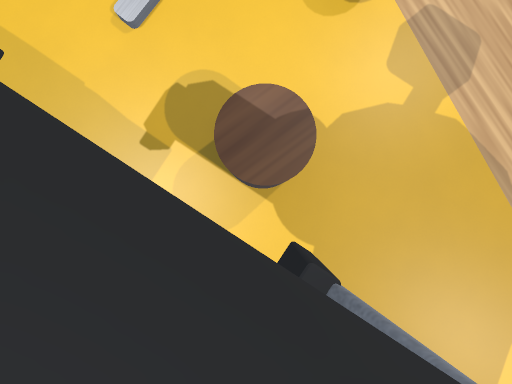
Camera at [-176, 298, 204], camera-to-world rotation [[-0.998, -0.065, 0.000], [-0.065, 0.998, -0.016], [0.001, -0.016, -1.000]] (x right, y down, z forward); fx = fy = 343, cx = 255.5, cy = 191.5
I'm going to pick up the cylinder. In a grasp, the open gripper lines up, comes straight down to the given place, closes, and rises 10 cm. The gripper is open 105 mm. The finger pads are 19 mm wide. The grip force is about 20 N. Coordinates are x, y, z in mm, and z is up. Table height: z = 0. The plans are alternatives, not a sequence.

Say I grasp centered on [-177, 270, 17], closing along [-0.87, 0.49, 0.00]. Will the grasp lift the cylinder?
Yes

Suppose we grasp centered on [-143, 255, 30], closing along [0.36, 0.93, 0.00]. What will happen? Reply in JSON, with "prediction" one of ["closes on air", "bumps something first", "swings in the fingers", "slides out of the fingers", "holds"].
{"prediction": "closes on air"}

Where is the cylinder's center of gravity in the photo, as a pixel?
[263, 143]

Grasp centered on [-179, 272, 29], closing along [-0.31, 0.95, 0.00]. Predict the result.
It's held firmly, and lifts cleanly.

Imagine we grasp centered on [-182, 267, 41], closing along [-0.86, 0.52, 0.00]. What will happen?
It's held firmly, and lifts cleanly.

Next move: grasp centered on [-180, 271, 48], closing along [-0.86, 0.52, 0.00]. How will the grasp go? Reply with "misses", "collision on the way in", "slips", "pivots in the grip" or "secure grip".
secure grip

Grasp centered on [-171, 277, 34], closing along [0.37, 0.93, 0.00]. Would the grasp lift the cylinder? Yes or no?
Yes

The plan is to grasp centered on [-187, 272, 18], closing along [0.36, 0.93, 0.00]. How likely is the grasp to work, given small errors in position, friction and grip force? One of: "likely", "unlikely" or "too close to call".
likely
